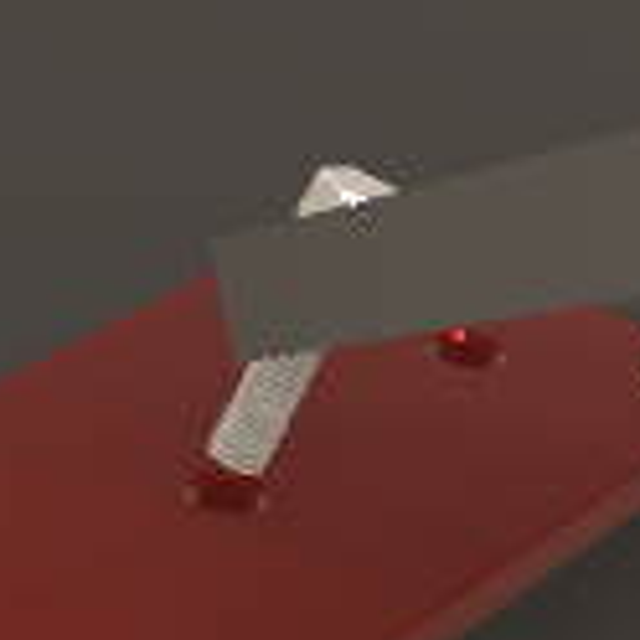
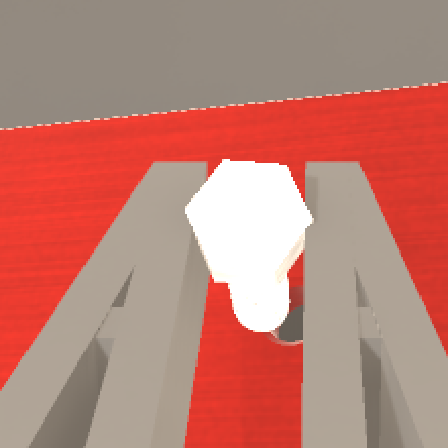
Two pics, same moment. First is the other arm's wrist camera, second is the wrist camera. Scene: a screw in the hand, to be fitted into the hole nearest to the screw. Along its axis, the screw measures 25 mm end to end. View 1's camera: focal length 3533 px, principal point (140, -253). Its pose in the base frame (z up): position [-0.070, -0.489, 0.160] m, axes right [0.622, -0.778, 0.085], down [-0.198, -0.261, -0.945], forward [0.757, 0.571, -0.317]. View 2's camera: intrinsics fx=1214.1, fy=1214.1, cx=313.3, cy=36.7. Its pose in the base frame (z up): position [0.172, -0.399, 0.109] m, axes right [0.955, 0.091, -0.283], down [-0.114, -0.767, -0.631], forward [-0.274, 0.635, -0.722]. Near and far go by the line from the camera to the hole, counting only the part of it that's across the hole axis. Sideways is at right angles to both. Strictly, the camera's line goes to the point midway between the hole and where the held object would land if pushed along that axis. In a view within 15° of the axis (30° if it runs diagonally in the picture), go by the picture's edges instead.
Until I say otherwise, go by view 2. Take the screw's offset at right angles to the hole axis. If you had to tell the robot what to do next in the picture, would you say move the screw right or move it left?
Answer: I'd say move it right.
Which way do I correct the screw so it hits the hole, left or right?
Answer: right
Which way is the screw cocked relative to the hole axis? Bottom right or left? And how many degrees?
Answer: Left, 7°
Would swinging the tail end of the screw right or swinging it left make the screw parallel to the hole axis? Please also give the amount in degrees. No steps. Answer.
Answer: Left, 7°
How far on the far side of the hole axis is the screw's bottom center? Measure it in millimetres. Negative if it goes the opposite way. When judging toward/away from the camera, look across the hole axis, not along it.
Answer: -0.3
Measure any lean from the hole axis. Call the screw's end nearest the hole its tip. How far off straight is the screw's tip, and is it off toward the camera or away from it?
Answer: 20°, away from the camera
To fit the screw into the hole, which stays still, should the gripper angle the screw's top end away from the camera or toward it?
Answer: Angle the top end 20 degrees away from the camera.
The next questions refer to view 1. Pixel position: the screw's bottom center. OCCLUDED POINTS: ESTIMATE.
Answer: (234, 459)
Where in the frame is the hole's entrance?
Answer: (226, 491)
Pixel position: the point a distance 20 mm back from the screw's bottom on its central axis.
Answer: (345, 243)
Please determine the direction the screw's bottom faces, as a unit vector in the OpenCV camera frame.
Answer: [-0.43, 0.88, 0.19]
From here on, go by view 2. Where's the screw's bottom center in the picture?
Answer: (261, 304)
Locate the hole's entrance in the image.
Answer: (293, 310)
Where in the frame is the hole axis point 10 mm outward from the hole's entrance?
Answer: (258, 255)
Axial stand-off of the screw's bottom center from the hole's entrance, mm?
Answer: 4.1 mm
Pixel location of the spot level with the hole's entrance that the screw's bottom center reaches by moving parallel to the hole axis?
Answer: (276, 325)
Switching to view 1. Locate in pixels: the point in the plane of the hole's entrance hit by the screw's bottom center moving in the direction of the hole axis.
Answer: (229, 504)
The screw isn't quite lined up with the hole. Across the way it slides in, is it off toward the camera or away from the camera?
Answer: toward
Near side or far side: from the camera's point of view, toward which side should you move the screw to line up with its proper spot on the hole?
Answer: Far side
